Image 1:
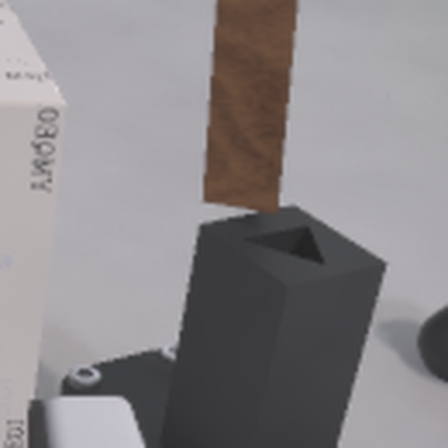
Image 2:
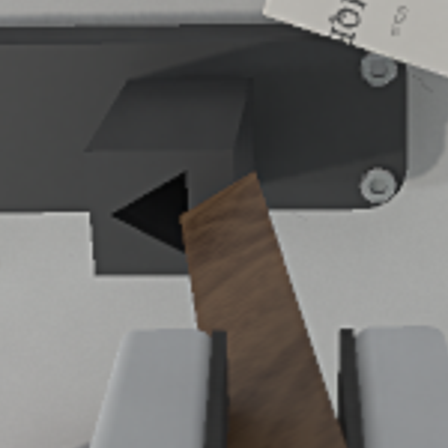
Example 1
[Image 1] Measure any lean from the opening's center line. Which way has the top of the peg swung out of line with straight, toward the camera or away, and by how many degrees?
Away from the camera, 6.8°

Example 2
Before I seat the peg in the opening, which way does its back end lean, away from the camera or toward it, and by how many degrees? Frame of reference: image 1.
Away from the camera, by 6.8 degrees.

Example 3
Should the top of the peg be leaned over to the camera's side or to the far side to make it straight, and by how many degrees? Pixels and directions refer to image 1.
To the camera's side, 6.8 degrees.

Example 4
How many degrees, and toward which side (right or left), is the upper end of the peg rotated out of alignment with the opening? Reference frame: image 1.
6.3° to the left

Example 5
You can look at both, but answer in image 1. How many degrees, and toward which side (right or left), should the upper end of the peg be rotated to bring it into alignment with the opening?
6.3° to the right

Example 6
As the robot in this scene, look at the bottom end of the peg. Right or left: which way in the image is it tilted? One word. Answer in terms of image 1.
right

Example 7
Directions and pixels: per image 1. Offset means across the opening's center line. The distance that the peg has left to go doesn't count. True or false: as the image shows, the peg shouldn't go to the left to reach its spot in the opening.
True

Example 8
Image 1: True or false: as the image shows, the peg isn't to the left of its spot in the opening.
False

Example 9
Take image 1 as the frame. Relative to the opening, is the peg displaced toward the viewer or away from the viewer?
Away from the viewer
